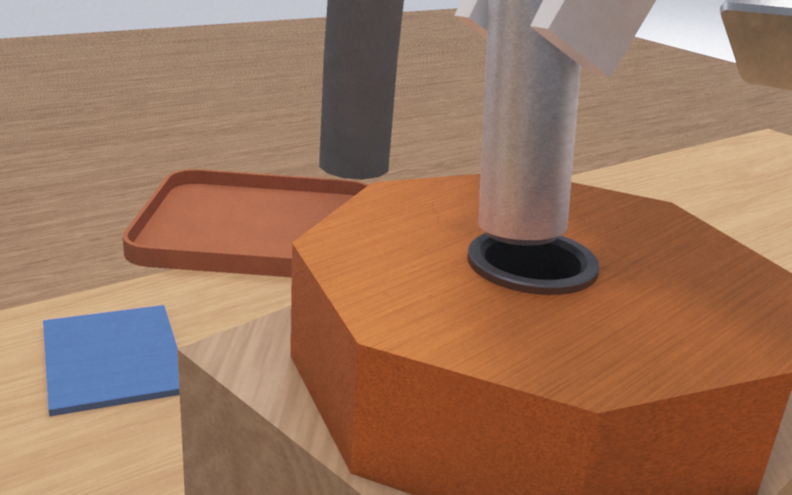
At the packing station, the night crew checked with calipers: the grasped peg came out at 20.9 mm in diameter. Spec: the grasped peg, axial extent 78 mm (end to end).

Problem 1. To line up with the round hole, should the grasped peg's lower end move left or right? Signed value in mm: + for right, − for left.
3
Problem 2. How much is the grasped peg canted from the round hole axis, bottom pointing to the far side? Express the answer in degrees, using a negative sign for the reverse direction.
-4.5
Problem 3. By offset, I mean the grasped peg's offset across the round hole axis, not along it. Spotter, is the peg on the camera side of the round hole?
No
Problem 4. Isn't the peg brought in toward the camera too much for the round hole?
No
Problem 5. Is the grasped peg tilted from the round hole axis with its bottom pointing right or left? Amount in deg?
4.3 degrees right
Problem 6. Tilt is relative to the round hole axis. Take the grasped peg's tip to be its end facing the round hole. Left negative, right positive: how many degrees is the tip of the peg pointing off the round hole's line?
4.3°
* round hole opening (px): (533, 254)
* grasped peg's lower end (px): (522, 233)
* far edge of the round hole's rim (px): (536, 235)
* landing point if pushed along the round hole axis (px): (520, 243)
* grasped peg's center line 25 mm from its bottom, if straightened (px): (536, 132)
